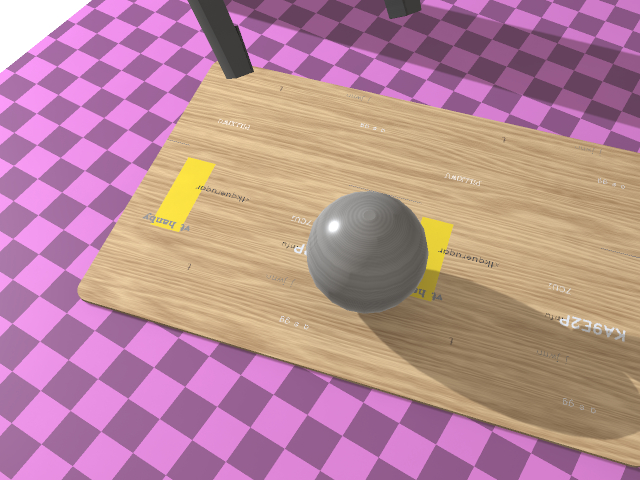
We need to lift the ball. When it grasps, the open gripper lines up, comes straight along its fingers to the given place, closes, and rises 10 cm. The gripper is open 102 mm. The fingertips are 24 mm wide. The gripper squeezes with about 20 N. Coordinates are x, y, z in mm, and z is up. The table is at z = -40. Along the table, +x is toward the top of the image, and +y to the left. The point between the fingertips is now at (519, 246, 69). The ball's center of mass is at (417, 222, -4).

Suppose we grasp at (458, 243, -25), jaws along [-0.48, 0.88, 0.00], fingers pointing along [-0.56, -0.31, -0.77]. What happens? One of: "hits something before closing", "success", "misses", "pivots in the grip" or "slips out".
misses
